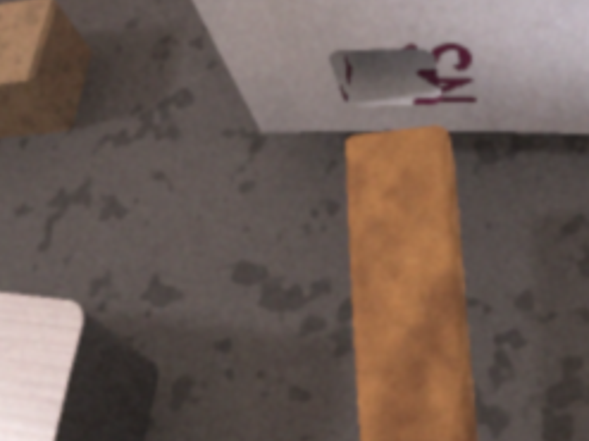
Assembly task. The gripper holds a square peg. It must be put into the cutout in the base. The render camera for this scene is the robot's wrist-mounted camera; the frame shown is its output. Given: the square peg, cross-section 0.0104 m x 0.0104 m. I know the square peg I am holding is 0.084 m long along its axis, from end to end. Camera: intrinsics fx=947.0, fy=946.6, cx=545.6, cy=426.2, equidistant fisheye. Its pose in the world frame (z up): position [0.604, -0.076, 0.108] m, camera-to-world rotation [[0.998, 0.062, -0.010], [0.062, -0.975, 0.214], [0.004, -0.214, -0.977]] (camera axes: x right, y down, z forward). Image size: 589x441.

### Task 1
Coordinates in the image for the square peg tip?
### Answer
(402, 150)
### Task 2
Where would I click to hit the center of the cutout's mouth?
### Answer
(387, 78)
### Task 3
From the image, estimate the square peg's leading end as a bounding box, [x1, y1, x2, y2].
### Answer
[349, 124, 450, 174]
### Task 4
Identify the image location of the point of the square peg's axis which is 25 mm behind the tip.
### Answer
(416, 381)
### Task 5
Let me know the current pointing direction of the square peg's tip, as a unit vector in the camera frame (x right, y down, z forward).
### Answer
[-0.10, -0.98, 0.16]
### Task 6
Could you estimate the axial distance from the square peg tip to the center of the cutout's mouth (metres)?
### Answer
0.010 m
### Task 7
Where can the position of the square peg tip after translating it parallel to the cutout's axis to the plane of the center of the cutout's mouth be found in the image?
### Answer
(410, 73)
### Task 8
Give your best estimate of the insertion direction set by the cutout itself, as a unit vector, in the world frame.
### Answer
[-0.03, 1.00, 0.00]
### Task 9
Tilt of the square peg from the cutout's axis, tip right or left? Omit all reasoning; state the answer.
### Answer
Left
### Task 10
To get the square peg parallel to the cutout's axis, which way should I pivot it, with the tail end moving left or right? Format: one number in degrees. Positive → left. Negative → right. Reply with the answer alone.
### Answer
8
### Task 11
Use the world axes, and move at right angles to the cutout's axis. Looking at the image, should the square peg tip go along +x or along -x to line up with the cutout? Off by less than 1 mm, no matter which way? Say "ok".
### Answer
-x
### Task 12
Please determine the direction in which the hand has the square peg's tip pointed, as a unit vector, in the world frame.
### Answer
[-0.16, 0.99, 0.05]
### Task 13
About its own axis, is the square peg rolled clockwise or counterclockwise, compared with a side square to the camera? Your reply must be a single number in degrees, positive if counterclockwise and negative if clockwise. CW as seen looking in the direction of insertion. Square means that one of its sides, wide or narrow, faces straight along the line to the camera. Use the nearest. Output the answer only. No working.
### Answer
7
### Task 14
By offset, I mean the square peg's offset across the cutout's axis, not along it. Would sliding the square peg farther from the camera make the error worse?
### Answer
No
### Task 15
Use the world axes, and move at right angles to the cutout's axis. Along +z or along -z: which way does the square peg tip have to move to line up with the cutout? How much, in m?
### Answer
-z, 0.001 m
